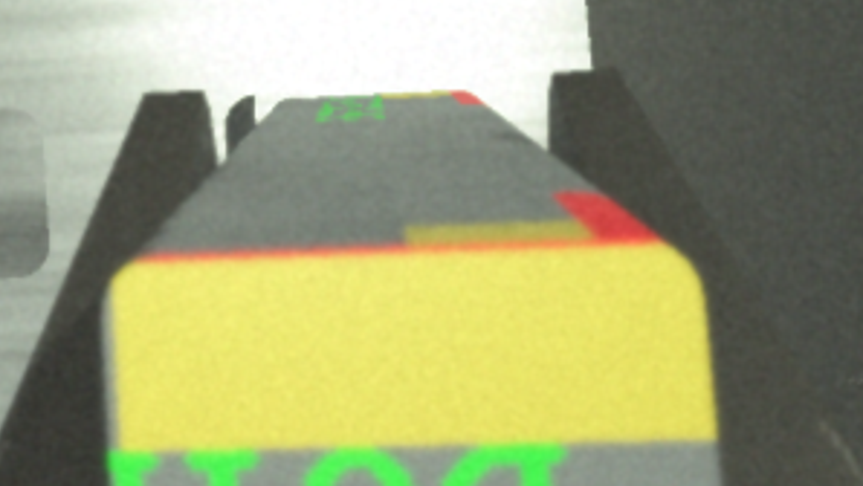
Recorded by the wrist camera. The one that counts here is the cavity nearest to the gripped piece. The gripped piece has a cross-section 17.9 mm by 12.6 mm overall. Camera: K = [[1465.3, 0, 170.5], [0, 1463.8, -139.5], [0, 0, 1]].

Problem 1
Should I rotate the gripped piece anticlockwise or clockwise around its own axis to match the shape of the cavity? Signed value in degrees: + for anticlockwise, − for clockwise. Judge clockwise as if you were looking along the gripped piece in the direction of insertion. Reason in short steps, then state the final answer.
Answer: Across its tip, its midline runs from [274, 172] to [487, 163]
Matched to the cavity, that would run from [274, 173] to [487, 162]
So it's rolled about 1° clockwise
Answer: 1
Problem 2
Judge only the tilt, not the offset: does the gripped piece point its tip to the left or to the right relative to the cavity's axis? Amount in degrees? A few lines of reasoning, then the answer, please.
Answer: Tip at [379, 168]
50 mm back along its center line: [389, 273]
If it were straight, that would be at [371, 299]
The difference has a component of 18.4 px to the right
At about 19.84 px/mm, that's 18.4 / 19.84 = 0.9 mm
Its back end leans asin(0.9 / 50) = 1° that way, so its tip points to the left
Answer: 1° left
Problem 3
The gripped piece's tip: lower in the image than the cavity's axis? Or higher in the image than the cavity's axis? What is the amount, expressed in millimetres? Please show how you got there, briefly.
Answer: Tip at [379, 168], cavity at [345, 176]
Gap along the axis ≈ 0.5 mm
Pushed straight in, it lands at [379, 167]
Its miss has a component of 9.5 px toward the top of the picture
Scale that way ≈ 11.9 px/mm
Offset = 9.5 / 11.9 = 0.8 mm
Answer: 0.8 mm higher
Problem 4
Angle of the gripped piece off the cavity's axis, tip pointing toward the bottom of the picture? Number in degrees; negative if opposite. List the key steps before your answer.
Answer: Tip at [379, 168]
50 mm back along its center line: [389, 273]
If it were straight, that would be at [371, 299]
The difference has a component of 26.7 px toward the top of the picture
At about 19.97 px/mm, that's 26.7 / 19.97 = 1.3 mm
Its back end leans asin(1.3 / 50) = 1° that way, so its tip points toward the bottom of the picture
Answer: 1
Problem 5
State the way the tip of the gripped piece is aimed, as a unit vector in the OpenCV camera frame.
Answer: [0.13, 0.10, 0.99]
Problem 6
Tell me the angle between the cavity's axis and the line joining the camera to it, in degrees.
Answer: 8
